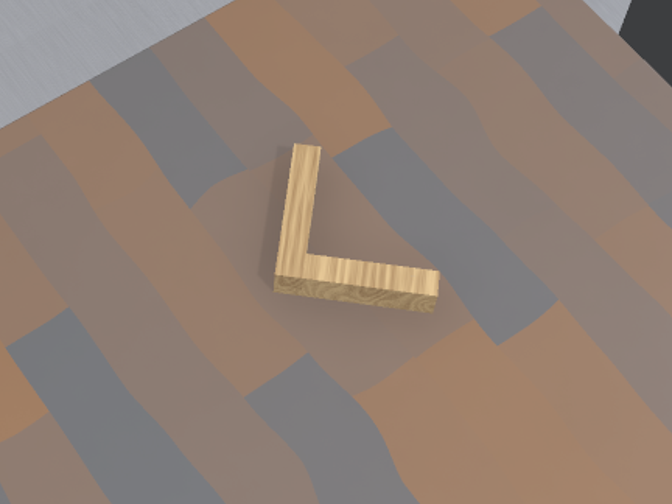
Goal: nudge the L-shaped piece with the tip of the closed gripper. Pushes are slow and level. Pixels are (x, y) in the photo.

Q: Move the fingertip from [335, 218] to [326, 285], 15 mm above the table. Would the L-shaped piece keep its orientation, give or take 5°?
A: Yes.
